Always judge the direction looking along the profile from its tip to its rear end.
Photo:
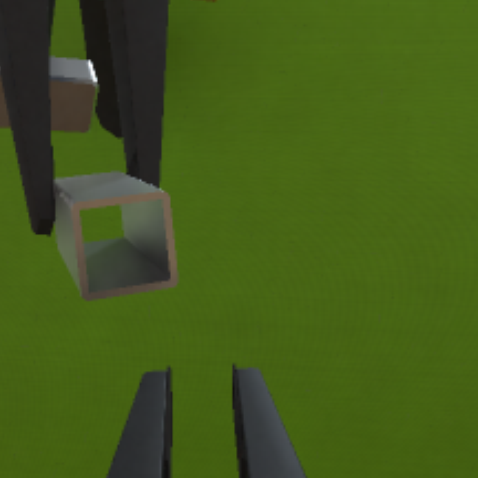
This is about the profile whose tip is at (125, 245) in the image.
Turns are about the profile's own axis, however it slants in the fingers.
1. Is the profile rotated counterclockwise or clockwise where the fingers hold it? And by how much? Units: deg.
Counterclockwise, 12°
